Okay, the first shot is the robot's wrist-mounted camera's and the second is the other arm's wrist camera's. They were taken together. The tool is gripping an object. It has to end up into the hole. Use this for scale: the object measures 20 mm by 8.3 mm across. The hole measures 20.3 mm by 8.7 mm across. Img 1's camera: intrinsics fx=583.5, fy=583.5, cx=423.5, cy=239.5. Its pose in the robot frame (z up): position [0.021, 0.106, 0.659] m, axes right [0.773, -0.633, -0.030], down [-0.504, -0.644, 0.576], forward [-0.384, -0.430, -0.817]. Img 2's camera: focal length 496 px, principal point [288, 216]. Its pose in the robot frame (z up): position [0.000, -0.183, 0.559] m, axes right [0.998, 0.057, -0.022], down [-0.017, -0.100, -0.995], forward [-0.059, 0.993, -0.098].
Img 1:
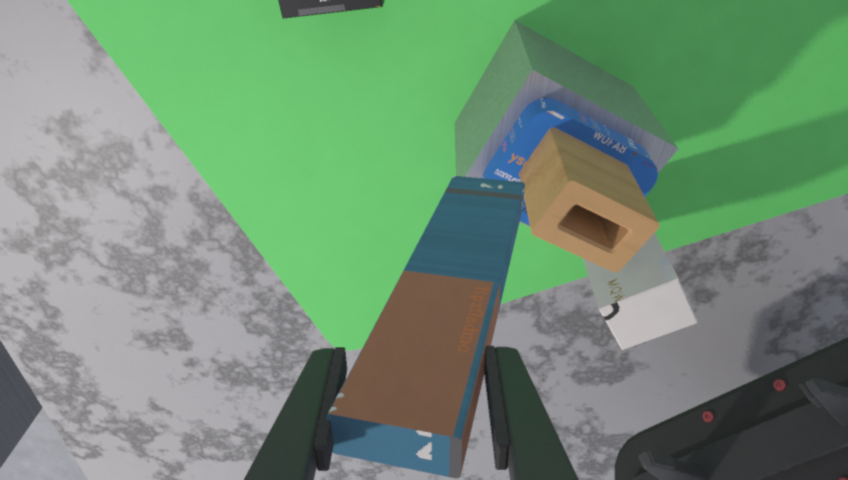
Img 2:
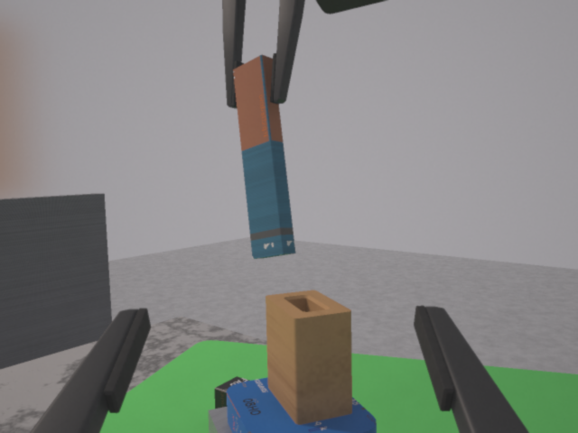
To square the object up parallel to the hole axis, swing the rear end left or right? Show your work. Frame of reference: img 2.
Tip at [273, 256]
50 mm back along its center line: [262, 147]
If it were straight, that would be at [270, 143]
The difference has a component of 9.8 px left
At about 2.24 px/mm, that's 9.8 / 2.24 = 4.4 mm
Its rear end leans asin(4.4 / 50) = 5° that way, so its tip points right
So: Right
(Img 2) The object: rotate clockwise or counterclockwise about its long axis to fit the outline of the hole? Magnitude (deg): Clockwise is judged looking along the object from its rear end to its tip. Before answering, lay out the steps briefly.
Across its tip, its midline runs from [258, 258] to [290, 253]
Matched to the hole, that would run from [267, 257] to [280, 254]
So it's rolled about 28° counterclockwise
So: Clockwise, 28°
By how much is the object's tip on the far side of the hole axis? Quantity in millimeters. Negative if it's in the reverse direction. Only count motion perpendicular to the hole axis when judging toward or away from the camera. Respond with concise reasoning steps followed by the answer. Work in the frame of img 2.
Img 2: tip at [273, 256], hole at [305, 302]
Img 1: tip at [487, 192], hole at [595, 229]
Let g be the gap along the axis, d the offset away from img 2's camera, and s the offset to the right in img 2
s ≈ -12.6 mm
In img 2 it looks 20.7 mm out along the axis: 0.96 g + 0.27 d + 0.01 s = 20.7
In img 1 it looks -19.1 mm out along the axis: 0.6 g - 0.77 d - 0.24 s = -19.1
Solving: g = 11.2 mm, d = 37.4 mm
So: 37.4
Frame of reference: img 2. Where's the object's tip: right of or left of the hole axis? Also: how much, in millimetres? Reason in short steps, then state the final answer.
Tip at [273, 256], hole at [305, 302]
Gap along the axis ≈ 11.2 mm
Pushed straight in, it lands at [274, 280]
Its miss has a component of 30.7 px left
Scale that way ≈ 2.44 px/mm
Offset = 30.7 / 2.44 = 12.6 mm
So: Left, 12.6 mm
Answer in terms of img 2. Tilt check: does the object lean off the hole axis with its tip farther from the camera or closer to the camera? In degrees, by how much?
Closer, 13°
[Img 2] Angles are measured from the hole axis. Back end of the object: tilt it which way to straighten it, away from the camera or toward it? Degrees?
Toward the camera, 13°
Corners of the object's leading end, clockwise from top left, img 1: [452, 175], [525, 182], [522, 209], [451, 202]
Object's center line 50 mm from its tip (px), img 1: [450, 293]
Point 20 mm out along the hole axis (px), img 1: [610, 269]
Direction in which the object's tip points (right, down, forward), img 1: [0.24, -0.47, 0.85]
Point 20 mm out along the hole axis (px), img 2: [304, 249]
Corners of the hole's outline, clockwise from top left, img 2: [285, 297], [306, 295], [327, 308], [305, 311]
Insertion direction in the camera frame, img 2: [0.02, 0.99, 0.10]
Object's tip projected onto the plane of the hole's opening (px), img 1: [485, 173]
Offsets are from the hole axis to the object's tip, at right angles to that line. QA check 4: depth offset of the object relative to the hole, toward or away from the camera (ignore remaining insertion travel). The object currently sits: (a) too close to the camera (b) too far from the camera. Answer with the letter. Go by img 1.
a
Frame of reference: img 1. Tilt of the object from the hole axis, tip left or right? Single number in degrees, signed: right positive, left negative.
10
